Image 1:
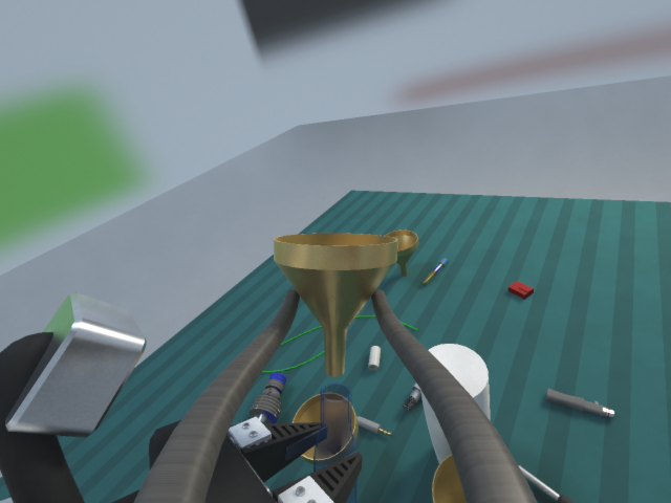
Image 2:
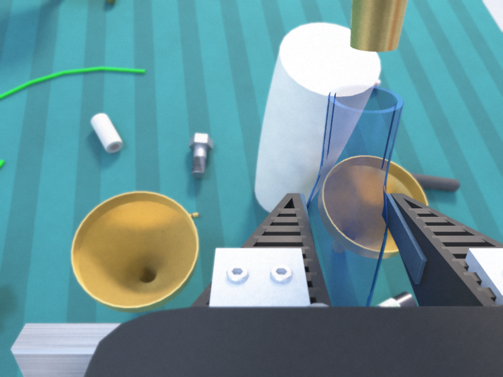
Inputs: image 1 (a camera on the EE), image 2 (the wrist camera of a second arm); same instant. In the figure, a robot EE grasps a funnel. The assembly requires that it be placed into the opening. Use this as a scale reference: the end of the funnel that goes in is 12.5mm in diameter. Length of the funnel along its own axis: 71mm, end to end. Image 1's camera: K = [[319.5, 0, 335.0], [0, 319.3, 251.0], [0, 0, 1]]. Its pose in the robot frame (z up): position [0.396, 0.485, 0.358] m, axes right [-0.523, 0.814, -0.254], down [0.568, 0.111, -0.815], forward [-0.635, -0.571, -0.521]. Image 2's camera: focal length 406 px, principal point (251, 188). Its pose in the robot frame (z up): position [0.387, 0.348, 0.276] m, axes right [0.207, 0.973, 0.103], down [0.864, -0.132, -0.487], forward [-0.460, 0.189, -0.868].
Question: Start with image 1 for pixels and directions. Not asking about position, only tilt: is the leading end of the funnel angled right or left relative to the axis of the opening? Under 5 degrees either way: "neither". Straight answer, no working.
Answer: neither
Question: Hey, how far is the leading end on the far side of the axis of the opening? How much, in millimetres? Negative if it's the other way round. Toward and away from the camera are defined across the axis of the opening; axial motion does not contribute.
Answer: -0.1
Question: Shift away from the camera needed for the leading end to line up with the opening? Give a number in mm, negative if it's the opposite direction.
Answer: 0.1
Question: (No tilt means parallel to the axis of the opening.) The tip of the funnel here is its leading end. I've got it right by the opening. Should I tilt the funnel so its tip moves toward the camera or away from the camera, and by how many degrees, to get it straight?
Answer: Tip away from the camera, 2°
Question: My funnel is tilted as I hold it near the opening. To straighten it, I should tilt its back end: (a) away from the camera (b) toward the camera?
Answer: b
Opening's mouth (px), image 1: (336, 392)
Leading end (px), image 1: (334, 371)
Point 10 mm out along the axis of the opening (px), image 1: (336, 375)
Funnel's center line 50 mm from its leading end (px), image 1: (335, 279)
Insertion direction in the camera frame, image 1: [0.00, 0.98, 0.18]
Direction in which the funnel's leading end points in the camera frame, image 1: [-0.01, 0.99, 0.14]
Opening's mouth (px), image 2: (365, 97)
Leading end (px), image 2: (373, 45)
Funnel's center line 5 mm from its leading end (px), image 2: (376, 21)
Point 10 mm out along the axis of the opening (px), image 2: (372, 54)
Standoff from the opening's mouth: 12.1 mm
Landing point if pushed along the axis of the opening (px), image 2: (364, 98)
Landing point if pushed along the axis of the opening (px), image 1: (334, 392)
